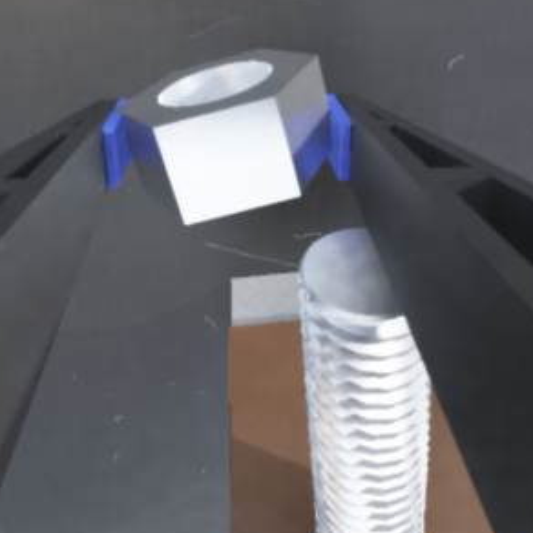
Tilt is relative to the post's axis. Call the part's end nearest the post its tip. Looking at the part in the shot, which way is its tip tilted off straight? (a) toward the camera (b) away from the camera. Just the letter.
a
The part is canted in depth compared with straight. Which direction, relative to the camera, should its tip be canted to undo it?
Away from the camera
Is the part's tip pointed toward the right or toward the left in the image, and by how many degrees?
Toward the right, 9.5°
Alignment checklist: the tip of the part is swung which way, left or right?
right
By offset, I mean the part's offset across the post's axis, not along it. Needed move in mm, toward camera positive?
23 mm
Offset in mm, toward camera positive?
-23 mm
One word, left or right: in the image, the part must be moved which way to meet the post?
right
